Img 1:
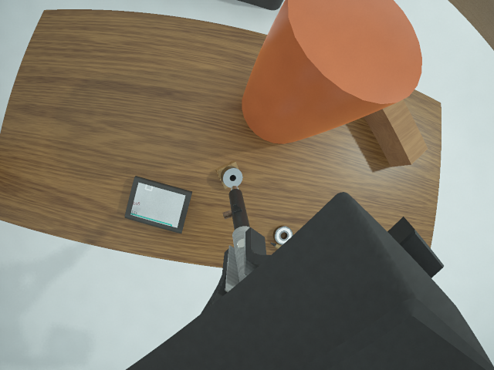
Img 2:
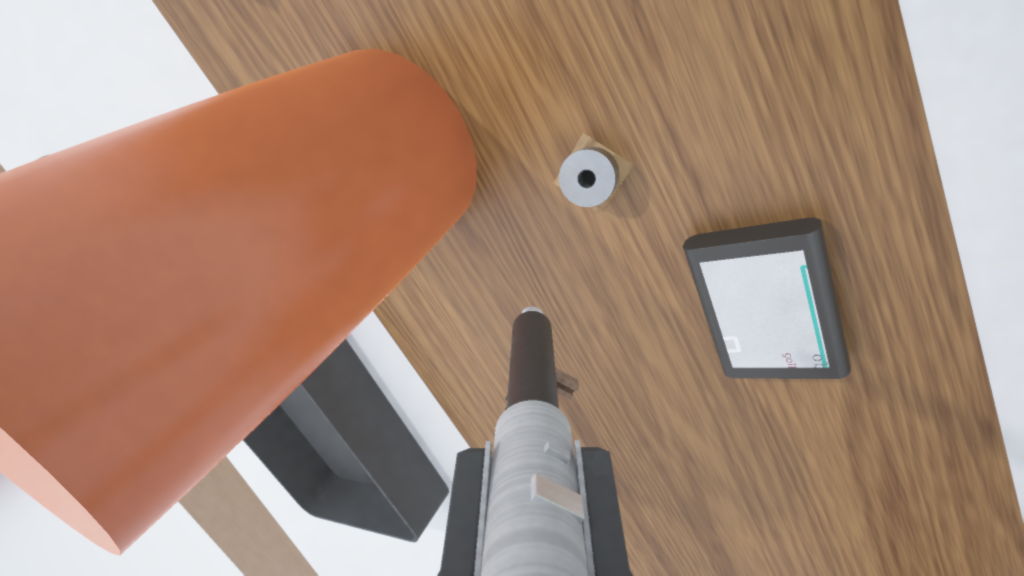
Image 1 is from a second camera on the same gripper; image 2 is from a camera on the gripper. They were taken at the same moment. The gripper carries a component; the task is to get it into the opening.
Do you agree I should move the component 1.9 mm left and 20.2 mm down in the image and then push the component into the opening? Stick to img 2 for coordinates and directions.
Not yet. That move goes the wrong way. Swing the component's tail end 17 degrees left, pivoting on its tip. Move the component 1.9 mm left and 20.2 mm up in the image. Then guide it straight in.
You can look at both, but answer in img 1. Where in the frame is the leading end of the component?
(234, 188)
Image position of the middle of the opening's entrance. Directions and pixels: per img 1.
(232, 178)
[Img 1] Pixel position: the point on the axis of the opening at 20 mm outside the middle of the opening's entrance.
(239, 184)
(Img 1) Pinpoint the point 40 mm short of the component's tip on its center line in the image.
(242, 229)
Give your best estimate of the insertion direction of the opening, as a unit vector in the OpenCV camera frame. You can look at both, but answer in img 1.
[-0.32, -0.28, 0.91]
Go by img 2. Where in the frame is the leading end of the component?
(531, 316)
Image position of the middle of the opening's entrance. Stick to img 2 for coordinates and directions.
(586, 178)
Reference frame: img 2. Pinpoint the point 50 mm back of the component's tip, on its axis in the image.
(533, 457)
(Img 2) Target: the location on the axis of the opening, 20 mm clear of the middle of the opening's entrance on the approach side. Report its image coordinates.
(571, 190)
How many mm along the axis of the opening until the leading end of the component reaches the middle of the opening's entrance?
63.8 mm
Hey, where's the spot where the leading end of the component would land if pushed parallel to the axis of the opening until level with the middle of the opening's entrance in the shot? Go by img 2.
(589, 241)
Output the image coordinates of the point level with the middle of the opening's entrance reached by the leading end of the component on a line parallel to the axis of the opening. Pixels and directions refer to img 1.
(213, 166)
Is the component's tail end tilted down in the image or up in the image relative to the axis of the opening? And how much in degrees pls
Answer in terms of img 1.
down, 14 degrees
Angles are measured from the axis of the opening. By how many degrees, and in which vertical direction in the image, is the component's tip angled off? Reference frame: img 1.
14° up
